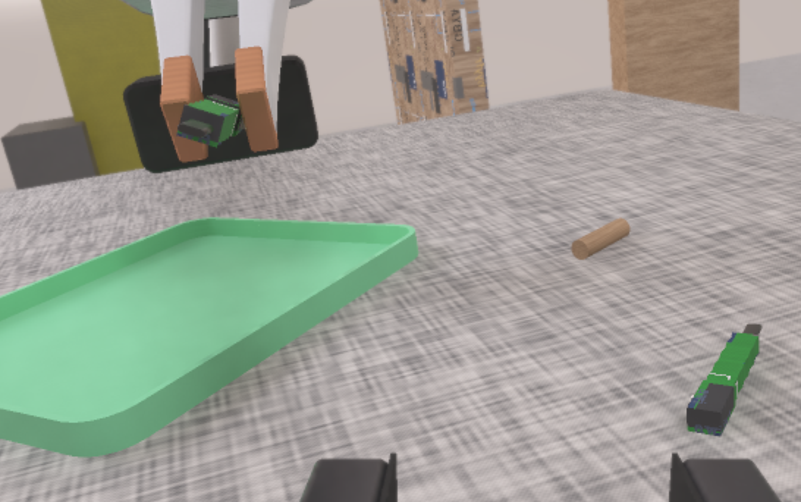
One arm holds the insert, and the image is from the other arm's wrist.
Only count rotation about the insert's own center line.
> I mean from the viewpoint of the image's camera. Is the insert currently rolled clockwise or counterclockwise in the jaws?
Clockwise

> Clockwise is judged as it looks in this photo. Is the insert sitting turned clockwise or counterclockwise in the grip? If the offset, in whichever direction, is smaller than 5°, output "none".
Clockwise

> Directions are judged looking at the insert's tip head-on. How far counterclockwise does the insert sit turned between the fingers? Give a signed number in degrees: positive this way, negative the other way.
-26.0
